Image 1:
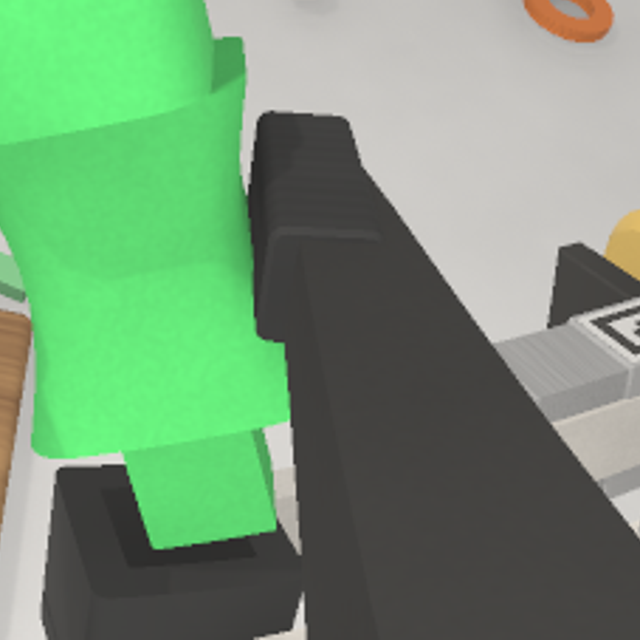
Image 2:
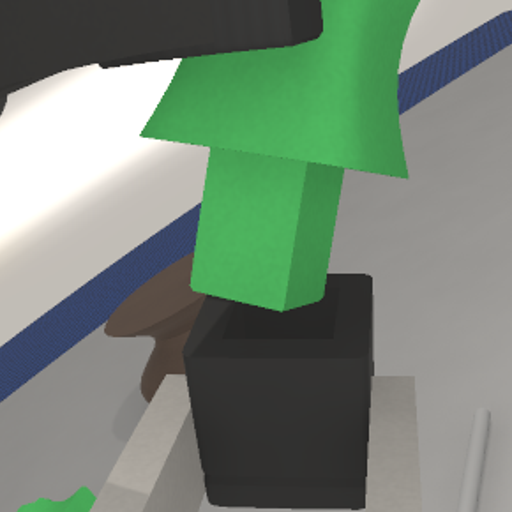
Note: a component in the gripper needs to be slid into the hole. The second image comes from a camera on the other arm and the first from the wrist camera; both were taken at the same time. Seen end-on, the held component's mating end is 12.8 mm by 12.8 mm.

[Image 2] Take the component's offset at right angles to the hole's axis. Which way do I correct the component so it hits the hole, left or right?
right
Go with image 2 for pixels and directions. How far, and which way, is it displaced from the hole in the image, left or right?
3 mm left
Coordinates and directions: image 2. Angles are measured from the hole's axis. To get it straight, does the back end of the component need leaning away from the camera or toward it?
Toward the camera
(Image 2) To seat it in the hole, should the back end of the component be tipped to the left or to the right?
left
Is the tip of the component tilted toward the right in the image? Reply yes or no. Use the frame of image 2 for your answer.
no
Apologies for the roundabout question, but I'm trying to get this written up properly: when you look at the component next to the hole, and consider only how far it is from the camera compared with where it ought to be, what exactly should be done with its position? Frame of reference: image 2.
Move it farther from the camera
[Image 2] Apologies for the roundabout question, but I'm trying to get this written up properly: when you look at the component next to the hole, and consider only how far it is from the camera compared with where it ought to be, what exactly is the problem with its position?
It's too close to the camera
